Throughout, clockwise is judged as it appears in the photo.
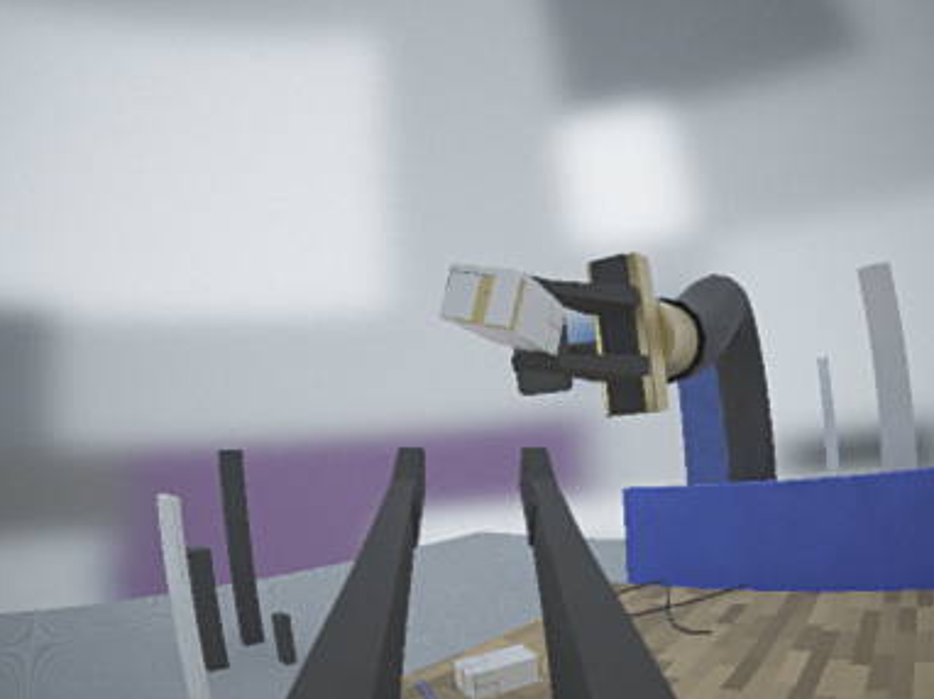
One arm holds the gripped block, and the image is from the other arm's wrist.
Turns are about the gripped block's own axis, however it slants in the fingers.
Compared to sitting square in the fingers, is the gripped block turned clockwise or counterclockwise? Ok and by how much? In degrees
Clockwise, 19°
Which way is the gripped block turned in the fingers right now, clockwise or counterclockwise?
Clockwise
